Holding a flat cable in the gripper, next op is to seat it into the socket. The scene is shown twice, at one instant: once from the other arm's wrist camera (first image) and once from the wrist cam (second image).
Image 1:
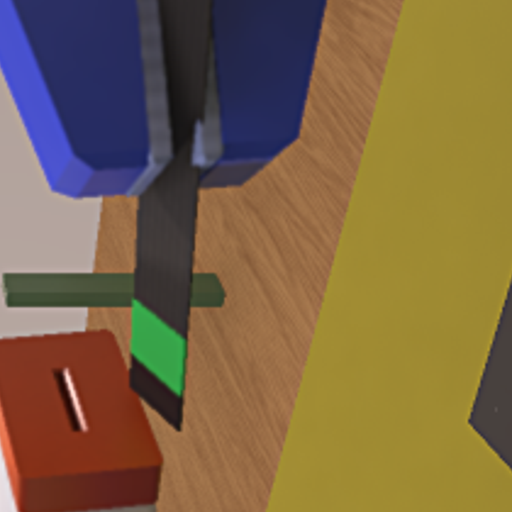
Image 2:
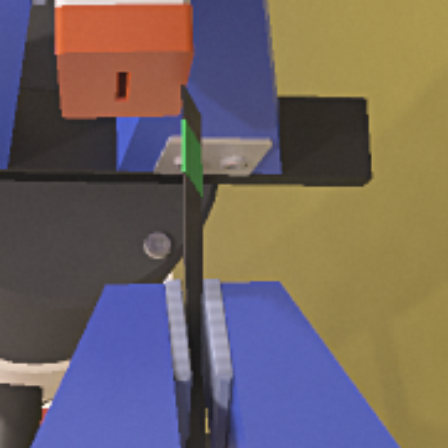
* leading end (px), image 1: (154, 408)
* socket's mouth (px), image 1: (68, 398)
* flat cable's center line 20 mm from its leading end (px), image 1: (165, 217)
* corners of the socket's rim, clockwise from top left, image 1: (54, 370), (63, 369), (83, 428), (74, 429)
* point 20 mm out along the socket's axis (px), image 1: (79, 218)
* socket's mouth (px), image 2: (122, 87)
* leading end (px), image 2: (191, 100)
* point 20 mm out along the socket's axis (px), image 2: (127, 265)
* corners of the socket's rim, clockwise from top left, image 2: (119, 72), (128, 72), (126, 100), (117, 100)
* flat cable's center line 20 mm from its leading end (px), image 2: (193, 271)
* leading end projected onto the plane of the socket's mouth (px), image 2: (191, 95)
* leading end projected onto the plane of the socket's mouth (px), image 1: (154, 413)

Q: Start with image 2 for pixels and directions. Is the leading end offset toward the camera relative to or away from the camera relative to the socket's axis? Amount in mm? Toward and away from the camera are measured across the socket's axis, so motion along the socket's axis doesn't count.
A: away, 4 mm

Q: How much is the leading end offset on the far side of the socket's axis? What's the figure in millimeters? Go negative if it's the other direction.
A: 4

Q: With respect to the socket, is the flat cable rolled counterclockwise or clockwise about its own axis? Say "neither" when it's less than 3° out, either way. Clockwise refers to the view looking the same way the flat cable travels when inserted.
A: counterclockwise

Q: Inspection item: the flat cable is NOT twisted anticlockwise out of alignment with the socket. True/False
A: False

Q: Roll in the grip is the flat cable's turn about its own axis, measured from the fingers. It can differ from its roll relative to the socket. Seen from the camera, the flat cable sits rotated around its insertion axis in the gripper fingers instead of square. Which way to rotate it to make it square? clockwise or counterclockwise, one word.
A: clockwise

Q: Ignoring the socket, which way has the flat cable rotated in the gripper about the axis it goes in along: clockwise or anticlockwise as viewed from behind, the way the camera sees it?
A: anticlockwise

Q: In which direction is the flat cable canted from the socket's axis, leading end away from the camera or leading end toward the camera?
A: away

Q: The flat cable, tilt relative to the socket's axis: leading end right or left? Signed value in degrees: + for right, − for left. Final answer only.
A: 1

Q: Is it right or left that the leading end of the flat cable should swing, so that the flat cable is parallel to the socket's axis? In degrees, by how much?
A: left, 1°

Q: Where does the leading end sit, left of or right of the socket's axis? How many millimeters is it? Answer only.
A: right, 8 mm

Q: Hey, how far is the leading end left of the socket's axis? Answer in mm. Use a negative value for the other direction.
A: -8
